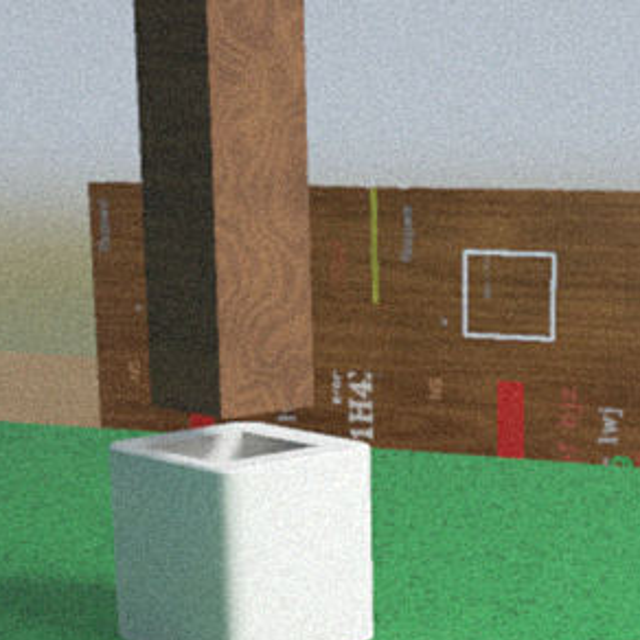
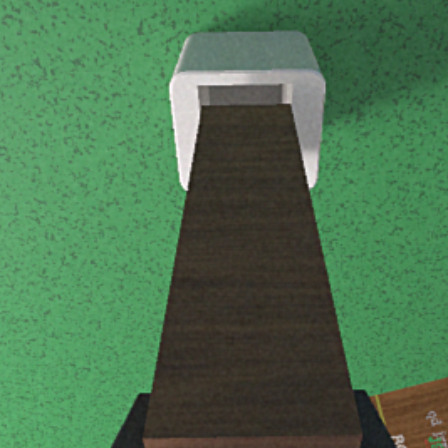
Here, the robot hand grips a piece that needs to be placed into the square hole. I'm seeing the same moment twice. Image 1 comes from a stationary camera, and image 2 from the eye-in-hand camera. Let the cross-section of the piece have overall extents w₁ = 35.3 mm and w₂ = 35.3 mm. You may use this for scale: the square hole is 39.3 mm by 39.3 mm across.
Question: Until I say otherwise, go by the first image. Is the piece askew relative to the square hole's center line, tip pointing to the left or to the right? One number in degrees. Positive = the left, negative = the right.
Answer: 0
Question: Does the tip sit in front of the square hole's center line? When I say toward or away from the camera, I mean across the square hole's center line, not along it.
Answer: no
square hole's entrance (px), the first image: (230, 446)
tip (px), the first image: (232, 405)
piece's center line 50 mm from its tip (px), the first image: (226, 242)
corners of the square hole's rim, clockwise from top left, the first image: (140, 446), (241, 430), (320, 445), (218, 463)
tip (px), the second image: (247, 145)
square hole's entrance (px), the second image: (245, 129)
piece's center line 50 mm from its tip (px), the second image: (248, 212)
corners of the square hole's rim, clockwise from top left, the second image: (197, 85), (292, 83), (289, 168), (204, 169)
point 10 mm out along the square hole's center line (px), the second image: (245, 139)
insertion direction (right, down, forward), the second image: [-0.01, -0.61, 0.79]
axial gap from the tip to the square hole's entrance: 12.4 mm
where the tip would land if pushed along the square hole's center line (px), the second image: (246, 132)
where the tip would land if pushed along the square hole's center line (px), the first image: (234, 445)
